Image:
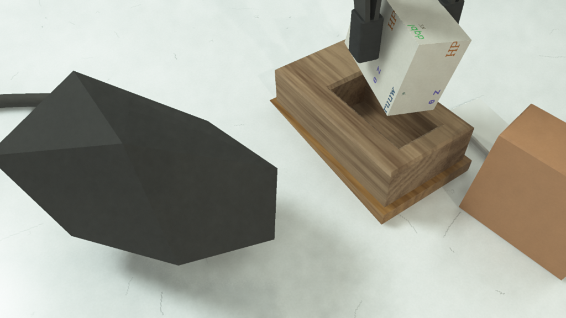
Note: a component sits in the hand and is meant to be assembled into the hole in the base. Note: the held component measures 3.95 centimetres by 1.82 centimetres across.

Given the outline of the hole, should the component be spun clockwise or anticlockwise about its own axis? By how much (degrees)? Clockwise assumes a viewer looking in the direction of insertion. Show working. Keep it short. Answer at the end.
Across its leading end, its midline runs from x=364, y=76 to x=408, y=72
Matched to the hole, that would run from x=368, y=81 to x=404, y=67
So it's rolled about 16° clockwise
So: 16° anticlockwise

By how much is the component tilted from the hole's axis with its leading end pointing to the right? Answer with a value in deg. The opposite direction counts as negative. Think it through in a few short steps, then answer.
Leading end at x=386, y=74
20 mm back along its center line: x=405, y=28
If it were straight, that would be at x=394, y=26
The difference has a component of 11.3 px to the right
At about 3.06 px/mm, that's 11.3 / 3.06 = 3.7 mm
Its rear end leans asin(3.7 / 20) = 11° that way, so its leading end points to the left
So: -11

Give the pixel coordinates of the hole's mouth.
x=382, y=104

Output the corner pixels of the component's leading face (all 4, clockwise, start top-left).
x=344, y=42, x=386, y=39, x=433, y=109, x=387, y=115

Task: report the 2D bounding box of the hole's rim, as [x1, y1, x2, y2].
[330, 69, 438, 145]

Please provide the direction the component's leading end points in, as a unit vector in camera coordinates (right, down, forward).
[-0.13, 0.62, 0.77]

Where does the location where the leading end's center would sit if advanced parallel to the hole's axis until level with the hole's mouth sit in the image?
x=382, y=104
